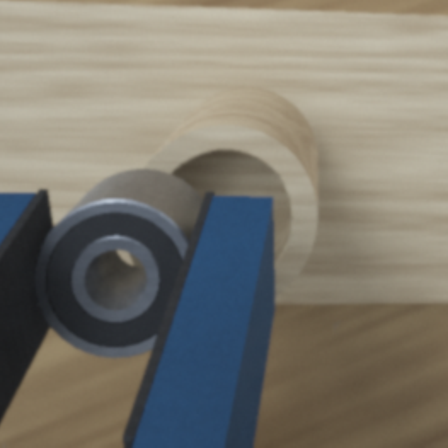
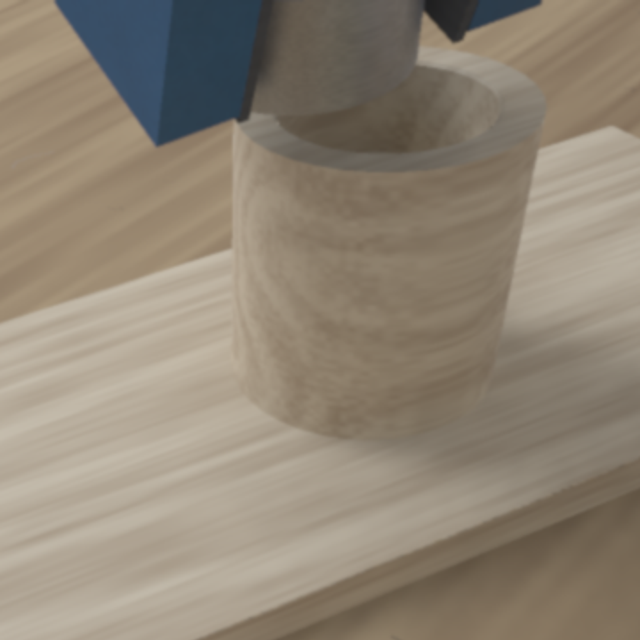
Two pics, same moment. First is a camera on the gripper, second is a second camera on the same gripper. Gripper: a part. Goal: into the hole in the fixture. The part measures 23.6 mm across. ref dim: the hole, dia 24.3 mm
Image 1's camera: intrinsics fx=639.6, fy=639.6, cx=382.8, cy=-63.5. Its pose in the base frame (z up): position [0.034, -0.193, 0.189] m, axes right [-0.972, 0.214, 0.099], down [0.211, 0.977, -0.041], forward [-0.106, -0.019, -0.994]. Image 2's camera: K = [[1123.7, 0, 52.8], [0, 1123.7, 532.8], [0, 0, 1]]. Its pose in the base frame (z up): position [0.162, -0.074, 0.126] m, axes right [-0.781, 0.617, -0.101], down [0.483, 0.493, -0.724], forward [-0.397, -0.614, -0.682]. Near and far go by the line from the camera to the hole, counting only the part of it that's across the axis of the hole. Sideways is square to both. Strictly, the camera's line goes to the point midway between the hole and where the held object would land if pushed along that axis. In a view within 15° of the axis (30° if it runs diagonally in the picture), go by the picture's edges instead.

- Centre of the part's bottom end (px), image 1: (142, 240)
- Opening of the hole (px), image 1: (222, 220)
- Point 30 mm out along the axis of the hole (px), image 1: (188, 312)
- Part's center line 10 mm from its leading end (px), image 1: (119, 274)
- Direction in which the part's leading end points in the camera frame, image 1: [-0.03, -0.04, 1.00]
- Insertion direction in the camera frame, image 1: [-0.10, 0.04, 0.99]
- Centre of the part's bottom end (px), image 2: (299, 56)
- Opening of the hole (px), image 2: (385, 103)
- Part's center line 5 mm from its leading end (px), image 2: (301, 8)
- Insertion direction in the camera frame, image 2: [0.10, 0.72, 0.68]
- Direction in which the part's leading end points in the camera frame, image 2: [0.13, 0.65, 0.75]
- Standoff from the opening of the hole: 8.0 mm
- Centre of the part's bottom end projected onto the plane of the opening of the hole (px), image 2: (295, 130)
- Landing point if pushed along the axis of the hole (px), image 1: (155, 220)

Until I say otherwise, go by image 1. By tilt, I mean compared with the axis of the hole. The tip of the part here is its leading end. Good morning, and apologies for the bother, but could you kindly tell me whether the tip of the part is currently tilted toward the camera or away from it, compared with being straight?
Toward

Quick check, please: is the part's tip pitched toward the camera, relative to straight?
Yes

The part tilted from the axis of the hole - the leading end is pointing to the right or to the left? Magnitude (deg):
1.4 degrees right

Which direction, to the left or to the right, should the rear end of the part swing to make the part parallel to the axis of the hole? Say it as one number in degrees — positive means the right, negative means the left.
1.4

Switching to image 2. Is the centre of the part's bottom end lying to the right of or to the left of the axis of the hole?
Left
